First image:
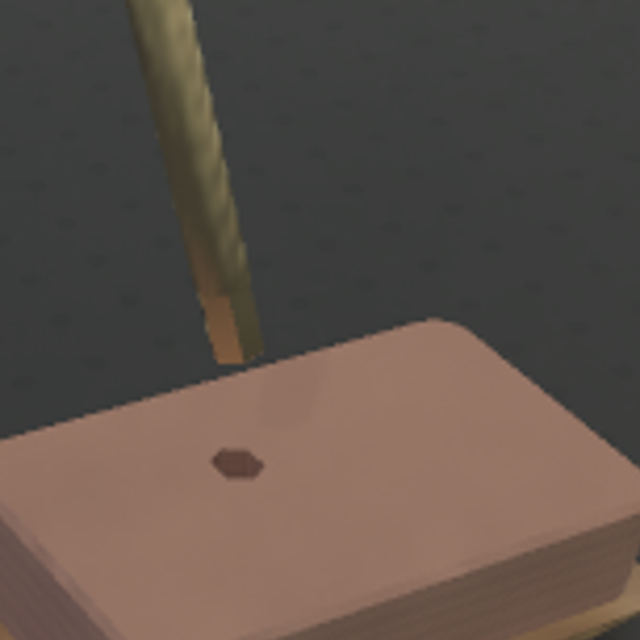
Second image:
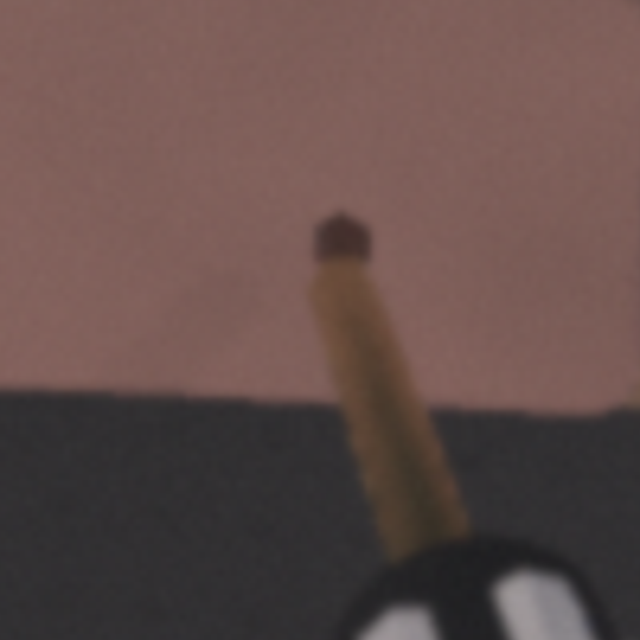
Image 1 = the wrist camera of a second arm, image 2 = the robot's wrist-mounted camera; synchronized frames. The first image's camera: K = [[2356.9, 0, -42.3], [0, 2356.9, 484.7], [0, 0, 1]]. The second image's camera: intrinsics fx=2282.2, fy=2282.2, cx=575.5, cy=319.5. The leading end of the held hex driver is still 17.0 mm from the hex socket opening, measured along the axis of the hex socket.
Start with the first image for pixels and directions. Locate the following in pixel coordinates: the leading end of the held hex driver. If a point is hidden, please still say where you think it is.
[238, 351]
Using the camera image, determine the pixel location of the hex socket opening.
[237, 464]
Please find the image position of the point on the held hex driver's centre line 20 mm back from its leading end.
[204, 206]
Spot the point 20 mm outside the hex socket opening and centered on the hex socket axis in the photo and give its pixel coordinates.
[263, 326]
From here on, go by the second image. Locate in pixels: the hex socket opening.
[341, 244]
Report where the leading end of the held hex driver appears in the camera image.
[340, 285]
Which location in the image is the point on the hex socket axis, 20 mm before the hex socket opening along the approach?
[307, 286]
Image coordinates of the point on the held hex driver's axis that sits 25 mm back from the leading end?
[380, 401]
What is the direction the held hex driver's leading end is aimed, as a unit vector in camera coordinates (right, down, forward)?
[-0.22, -0.40, 0.89]
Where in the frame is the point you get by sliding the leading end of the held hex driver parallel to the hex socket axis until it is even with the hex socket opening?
[367, 250]
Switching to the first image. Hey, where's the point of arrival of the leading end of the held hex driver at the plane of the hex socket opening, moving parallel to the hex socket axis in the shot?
[217, 467]
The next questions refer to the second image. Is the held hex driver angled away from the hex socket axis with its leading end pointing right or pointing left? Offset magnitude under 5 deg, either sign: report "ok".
Left
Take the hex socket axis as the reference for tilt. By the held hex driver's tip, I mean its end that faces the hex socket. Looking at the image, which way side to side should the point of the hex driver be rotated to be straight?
Right
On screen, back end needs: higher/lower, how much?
Higher, 11°
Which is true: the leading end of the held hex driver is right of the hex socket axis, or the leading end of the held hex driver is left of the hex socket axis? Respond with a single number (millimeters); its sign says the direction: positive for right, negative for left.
2.6
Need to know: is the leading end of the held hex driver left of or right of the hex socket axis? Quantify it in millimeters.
2.6 mm right
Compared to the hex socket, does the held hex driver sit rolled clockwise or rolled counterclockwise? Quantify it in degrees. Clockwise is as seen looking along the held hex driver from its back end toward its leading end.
24 deg clockwise
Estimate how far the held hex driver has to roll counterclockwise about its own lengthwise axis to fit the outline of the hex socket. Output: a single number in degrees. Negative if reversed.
24
